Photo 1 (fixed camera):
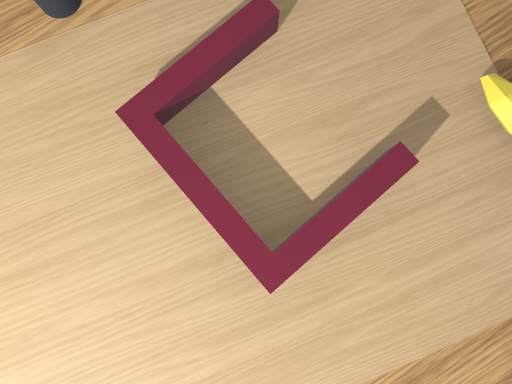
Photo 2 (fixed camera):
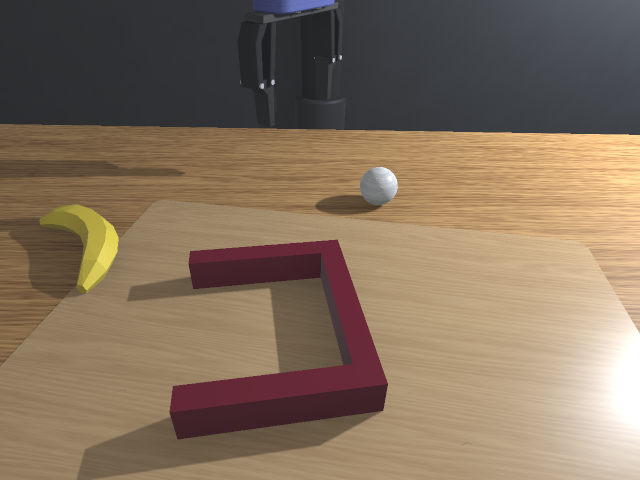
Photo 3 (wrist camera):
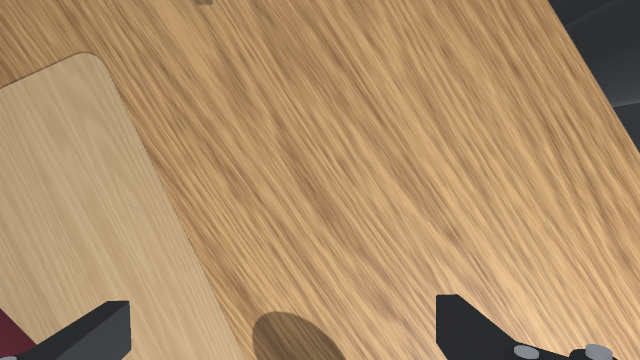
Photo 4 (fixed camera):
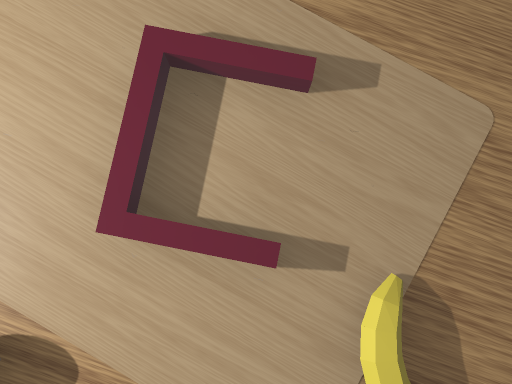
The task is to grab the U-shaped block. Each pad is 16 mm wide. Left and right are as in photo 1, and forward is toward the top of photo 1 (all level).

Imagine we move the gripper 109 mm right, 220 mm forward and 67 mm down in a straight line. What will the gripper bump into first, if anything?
Nothing
